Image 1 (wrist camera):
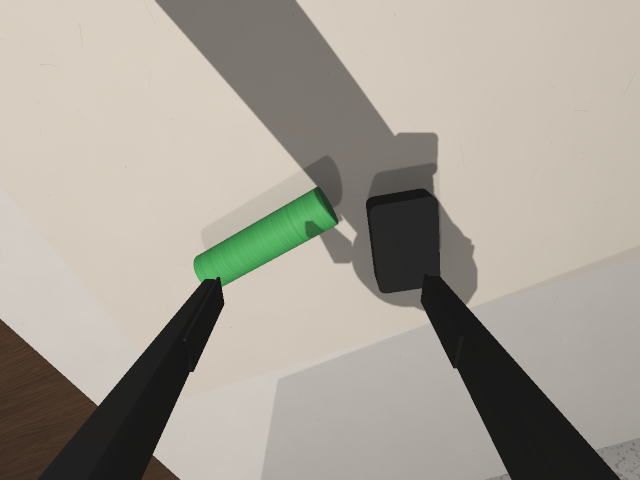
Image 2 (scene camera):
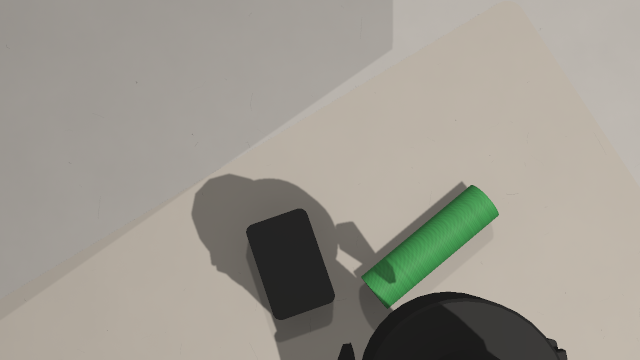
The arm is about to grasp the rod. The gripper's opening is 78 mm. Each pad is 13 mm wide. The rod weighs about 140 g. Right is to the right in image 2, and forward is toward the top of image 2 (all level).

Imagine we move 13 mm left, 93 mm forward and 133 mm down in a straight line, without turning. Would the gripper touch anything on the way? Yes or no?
No
